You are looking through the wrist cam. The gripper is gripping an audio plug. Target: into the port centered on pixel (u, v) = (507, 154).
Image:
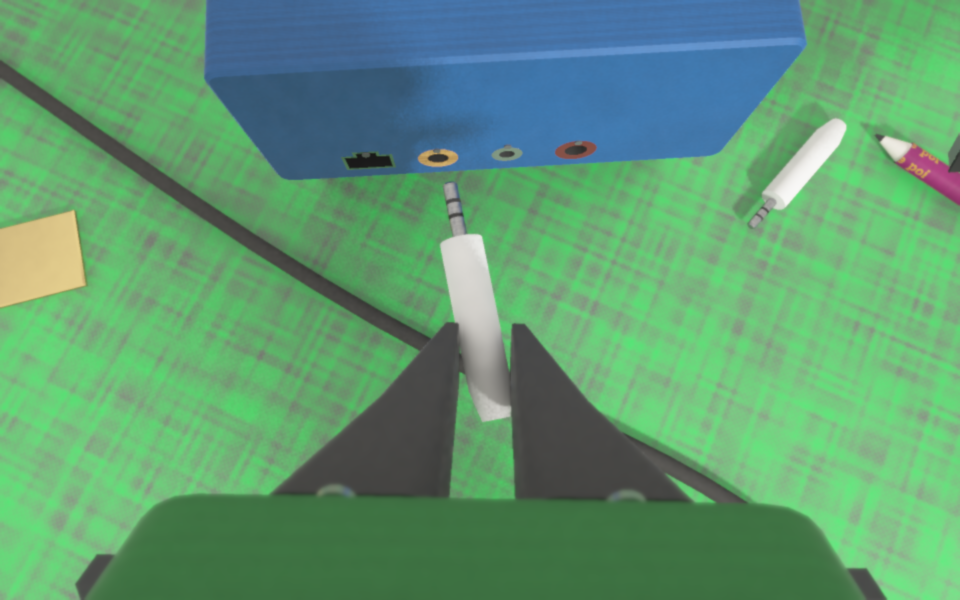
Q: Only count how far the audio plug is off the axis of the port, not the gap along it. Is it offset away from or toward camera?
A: Toward
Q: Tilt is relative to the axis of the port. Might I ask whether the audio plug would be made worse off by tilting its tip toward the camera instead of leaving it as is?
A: Yes
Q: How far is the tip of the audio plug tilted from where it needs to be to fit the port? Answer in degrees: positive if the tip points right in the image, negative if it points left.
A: -7.7°
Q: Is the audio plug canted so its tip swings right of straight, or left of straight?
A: Left
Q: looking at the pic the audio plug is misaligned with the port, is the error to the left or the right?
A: to the left
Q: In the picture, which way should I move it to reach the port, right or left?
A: right
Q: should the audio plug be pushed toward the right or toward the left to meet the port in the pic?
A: toward the right
